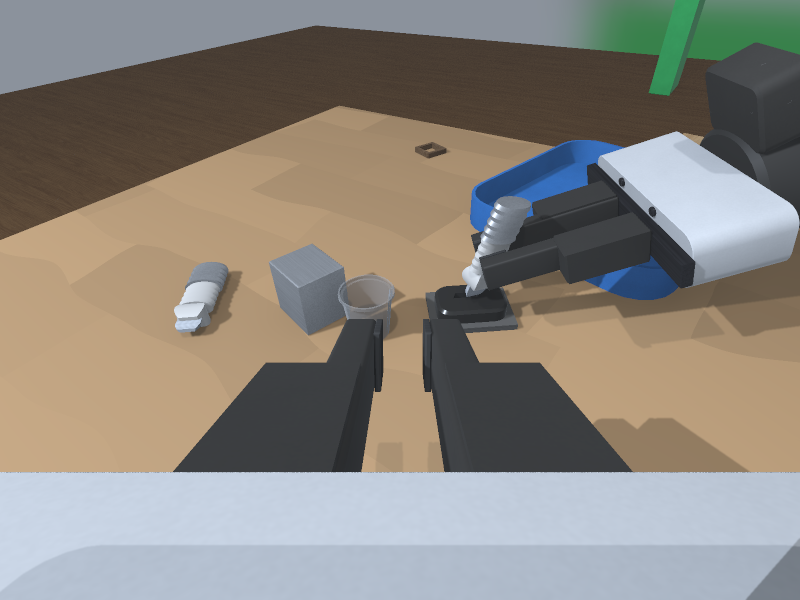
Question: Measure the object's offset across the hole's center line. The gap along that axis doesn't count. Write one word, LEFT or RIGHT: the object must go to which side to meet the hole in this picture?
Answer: LEFT
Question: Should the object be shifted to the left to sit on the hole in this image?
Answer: Yes
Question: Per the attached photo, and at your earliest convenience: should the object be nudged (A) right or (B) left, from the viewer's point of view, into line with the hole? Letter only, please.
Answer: B
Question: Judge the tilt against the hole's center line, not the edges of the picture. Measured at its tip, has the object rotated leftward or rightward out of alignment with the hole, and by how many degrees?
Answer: Leftward, 16°
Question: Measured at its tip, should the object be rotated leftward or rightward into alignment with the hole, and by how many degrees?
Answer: Rightward, 16°
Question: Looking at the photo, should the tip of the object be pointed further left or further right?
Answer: It should be pointed further right.
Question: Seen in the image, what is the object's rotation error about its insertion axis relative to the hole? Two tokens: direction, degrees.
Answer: anticlockwise 27
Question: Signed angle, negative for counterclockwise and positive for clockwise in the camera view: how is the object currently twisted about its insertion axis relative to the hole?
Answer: -27°
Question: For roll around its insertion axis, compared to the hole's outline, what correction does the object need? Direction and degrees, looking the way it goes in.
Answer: Clockwise 27°
